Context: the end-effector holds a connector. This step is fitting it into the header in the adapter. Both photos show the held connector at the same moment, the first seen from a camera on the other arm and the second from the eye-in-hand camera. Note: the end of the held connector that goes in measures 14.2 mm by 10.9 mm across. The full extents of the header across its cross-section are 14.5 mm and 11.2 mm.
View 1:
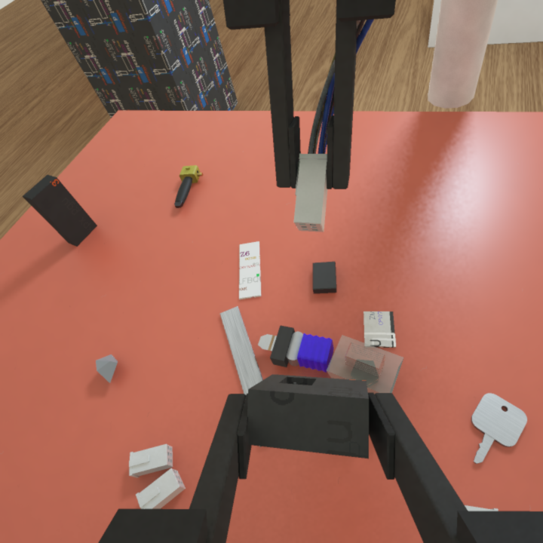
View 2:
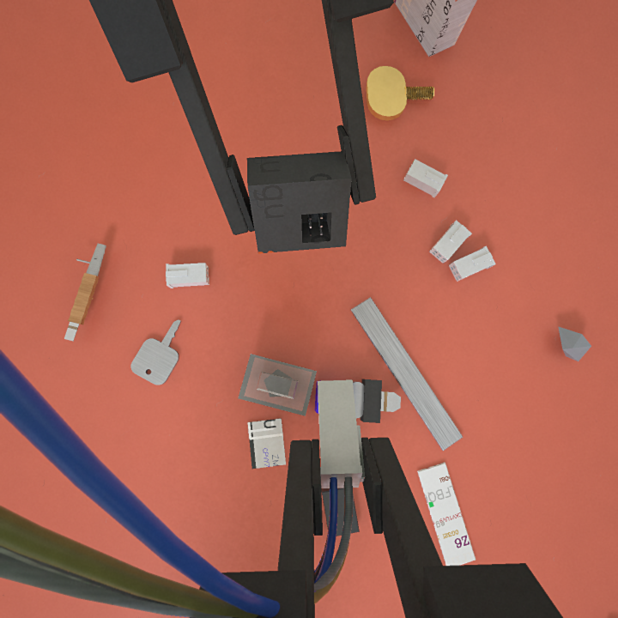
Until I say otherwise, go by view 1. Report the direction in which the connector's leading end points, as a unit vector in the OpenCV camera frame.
[-0.10, 0.99, -0.11]
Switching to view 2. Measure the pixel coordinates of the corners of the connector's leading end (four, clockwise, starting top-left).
[317, 380], [352, 379], [350, 398], [318, 399]
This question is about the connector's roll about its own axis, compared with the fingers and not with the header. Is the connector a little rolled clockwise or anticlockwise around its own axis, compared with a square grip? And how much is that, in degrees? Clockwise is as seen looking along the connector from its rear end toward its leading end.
0.0°
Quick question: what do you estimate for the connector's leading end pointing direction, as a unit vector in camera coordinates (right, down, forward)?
[-0.02, -0.81, 0.59]
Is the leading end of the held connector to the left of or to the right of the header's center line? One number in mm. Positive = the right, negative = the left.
-2
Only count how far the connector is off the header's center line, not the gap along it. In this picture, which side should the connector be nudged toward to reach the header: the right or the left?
It should be nudged toward the right.
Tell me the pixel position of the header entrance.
[316, 228]
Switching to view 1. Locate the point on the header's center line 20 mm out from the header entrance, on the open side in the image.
[299, 323]
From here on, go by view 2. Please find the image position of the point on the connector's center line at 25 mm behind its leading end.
[339, 468]
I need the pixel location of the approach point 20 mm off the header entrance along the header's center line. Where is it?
[322, 267]
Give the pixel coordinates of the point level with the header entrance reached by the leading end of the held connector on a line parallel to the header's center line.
[315, 257]
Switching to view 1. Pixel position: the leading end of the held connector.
[309, 227]
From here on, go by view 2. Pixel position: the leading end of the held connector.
[334, 389]
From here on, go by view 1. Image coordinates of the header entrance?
[298, 380]
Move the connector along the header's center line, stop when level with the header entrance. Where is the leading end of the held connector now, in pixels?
[306, 374]
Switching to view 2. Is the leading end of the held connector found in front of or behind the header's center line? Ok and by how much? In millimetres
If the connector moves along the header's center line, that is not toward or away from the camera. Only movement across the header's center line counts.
Behind, 16 mm
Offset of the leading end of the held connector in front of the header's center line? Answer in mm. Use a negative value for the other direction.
-16
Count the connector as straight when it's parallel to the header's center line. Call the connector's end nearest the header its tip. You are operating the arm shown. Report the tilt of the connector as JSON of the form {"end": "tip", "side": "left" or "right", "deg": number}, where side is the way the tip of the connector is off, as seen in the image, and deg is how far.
{"end": "tip", "side": "right", "deg": 4.2}
